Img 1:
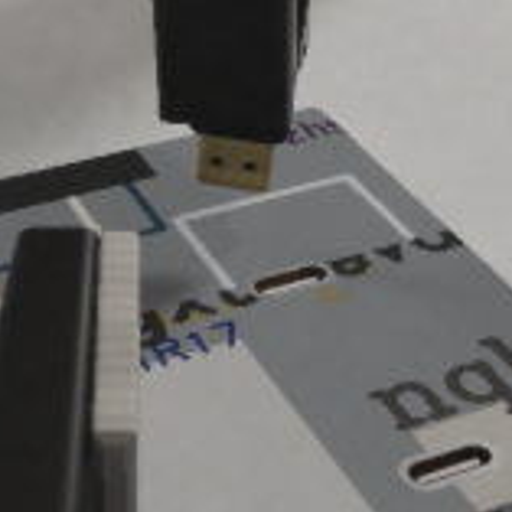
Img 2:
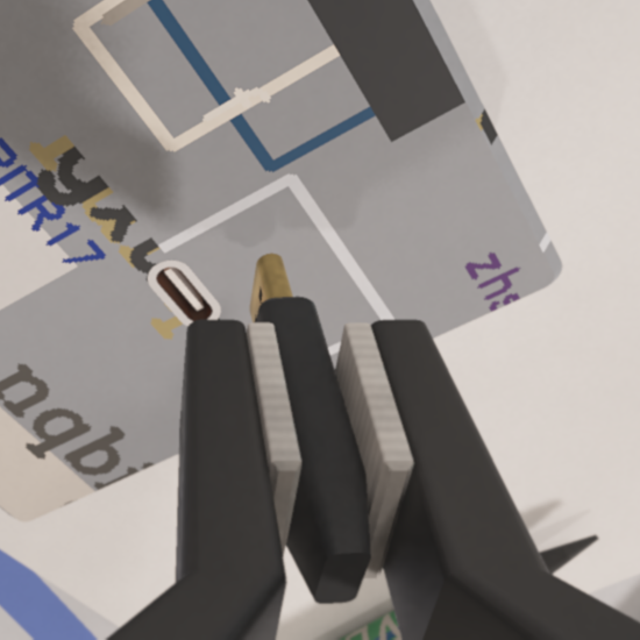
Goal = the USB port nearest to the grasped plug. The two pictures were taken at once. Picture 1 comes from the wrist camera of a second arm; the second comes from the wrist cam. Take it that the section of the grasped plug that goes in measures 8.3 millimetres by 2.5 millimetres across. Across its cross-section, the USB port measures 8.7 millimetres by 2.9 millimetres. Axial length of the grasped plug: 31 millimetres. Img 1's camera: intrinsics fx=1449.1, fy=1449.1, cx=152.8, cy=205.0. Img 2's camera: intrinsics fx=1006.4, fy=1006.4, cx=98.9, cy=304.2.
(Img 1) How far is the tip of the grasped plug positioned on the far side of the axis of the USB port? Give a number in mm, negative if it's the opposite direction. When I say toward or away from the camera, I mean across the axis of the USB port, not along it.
+7.4
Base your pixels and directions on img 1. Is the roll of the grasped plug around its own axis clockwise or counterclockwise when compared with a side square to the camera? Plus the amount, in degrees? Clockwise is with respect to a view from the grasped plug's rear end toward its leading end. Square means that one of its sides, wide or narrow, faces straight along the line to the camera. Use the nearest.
Clockwise, 5°
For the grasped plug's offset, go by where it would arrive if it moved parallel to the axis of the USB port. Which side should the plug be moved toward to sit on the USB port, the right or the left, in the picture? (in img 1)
right
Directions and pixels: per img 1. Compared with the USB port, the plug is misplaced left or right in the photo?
Left
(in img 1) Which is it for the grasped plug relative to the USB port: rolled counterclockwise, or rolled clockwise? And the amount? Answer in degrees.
Clockwise, 35°
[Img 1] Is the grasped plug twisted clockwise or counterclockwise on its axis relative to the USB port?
Clockwise
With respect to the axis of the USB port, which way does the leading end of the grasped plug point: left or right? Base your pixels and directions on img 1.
Left
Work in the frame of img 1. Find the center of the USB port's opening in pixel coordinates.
[290, 280]
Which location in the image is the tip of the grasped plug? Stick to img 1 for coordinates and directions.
[232, 184]
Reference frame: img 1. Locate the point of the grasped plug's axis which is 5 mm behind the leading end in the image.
[236, 145]
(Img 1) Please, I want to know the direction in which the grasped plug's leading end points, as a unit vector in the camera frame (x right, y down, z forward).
[-0.07, 0.85, 0.53]
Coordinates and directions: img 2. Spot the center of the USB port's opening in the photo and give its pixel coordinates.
[184, 294]
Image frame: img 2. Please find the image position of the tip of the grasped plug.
[265, 283]
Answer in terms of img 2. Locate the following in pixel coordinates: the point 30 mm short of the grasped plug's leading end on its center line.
[338, 564]
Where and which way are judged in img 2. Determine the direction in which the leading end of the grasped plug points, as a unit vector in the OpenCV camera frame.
[-0.06, -0.71, 0.70]
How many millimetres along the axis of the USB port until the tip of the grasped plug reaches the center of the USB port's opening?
7.5 mm
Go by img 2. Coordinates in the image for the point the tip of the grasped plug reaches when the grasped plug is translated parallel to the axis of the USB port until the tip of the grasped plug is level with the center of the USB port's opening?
[254, 235]
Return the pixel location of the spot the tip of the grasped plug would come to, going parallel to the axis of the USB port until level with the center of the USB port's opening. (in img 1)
[230, 239]
